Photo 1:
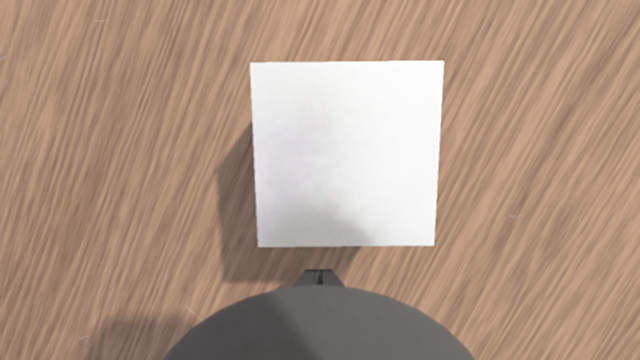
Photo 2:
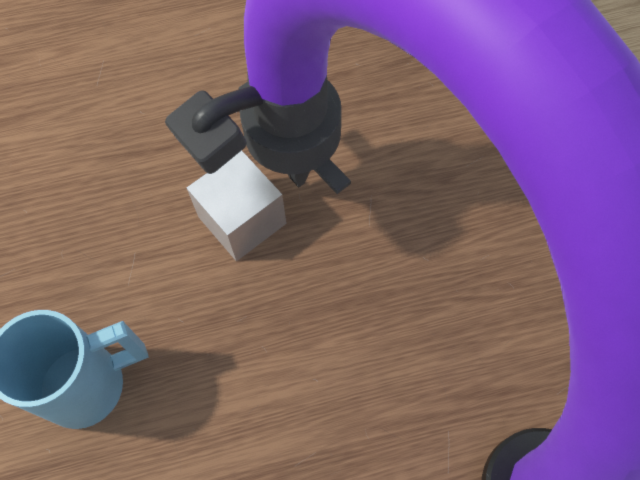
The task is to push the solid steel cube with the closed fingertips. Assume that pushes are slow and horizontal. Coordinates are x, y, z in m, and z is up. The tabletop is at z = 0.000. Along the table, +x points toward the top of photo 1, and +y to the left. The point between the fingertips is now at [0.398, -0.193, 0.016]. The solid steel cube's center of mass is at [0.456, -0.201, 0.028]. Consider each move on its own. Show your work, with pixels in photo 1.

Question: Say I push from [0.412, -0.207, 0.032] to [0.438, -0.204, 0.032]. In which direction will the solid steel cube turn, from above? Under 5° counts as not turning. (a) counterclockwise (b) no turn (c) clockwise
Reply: Center of mass: [340, 151]
Path: [353, 261] to [345, 198]
The line of the push goes through the center of mass.
That leaves almost no lever to turn it.
Answer: b

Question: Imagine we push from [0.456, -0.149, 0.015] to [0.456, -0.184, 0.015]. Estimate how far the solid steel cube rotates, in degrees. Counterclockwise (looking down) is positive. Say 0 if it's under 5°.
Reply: Center of mass: [340, 151]
Path: [217, 149] to [297, 149]
The line of the push goes through the center of mass.
That leaves almost no lever to turn it.
Answer: 0
